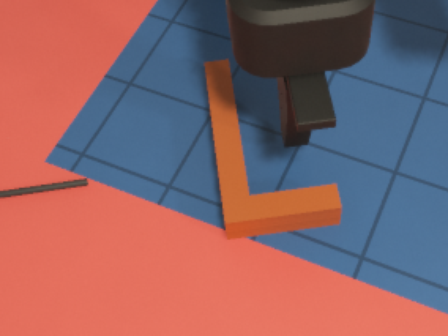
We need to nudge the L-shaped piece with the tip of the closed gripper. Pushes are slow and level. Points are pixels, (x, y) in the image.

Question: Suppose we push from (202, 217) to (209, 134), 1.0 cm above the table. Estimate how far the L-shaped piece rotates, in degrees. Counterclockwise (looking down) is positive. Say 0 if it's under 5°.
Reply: 0
